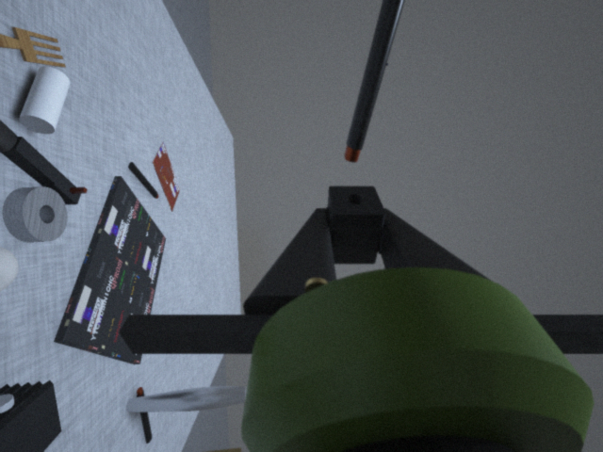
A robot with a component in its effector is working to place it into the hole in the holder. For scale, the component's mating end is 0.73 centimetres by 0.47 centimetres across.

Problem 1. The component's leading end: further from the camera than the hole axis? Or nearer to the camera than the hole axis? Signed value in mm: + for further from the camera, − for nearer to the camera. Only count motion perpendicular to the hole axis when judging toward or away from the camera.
4.9

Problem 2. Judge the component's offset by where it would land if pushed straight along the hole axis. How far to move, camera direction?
4.9 mm toward the camera.

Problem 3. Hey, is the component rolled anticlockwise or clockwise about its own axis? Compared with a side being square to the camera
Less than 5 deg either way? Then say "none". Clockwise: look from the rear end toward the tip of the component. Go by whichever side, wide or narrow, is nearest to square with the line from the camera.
Anticlockwise

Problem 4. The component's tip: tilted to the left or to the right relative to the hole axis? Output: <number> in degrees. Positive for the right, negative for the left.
-9

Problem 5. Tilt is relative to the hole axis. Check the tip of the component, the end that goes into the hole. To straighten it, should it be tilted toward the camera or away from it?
Away from it

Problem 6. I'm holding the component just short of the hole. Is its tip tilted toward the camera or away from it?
Toward the camera.

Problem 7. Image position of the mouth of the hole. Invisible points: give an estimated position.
(355, 199)

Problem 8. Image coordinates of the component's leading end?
(350, 158)

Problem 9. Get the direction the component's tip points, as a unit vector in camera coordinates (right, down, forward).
[-0.17, 0.83, 0.54]

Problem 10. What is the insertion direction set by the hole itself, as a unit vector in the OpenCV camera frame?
[0.00, 0.81, 0.59]

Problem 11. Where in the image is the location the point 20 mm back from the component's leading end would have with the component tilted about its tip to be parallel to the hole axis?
(356, 100)

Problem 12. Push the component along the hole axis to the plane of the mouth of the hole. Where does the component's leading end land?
(347, 191)
